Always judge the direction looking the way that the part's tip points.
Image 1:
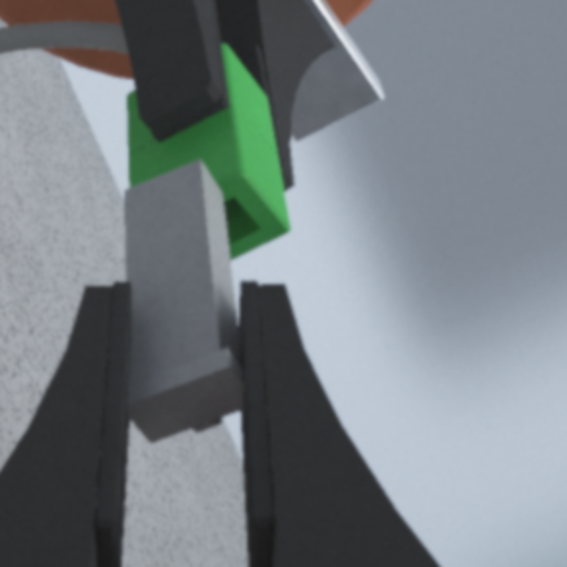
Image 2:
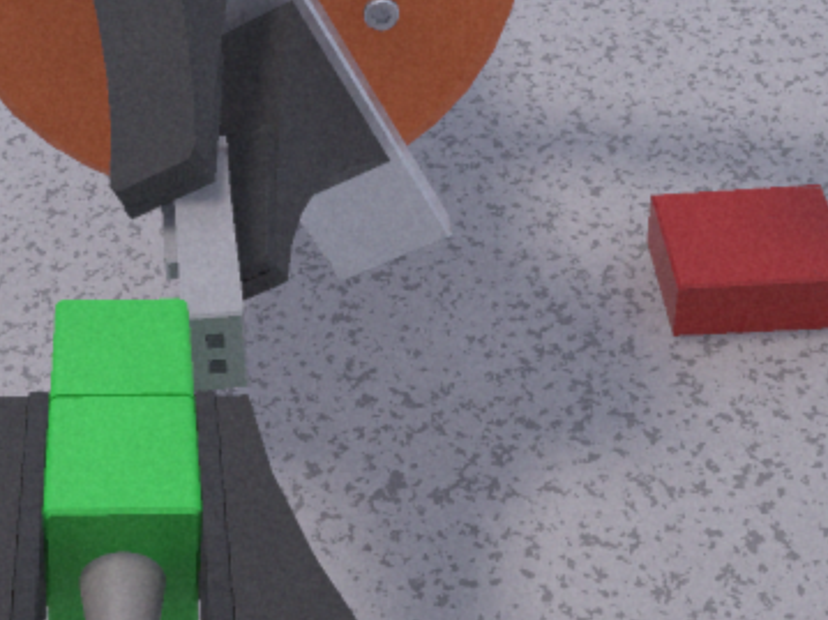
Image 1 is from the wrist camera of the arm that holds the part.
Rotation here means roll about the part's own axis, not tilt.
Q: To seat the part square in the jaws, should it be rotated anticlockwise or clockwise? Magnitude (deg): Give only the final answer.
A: 26° clockwise
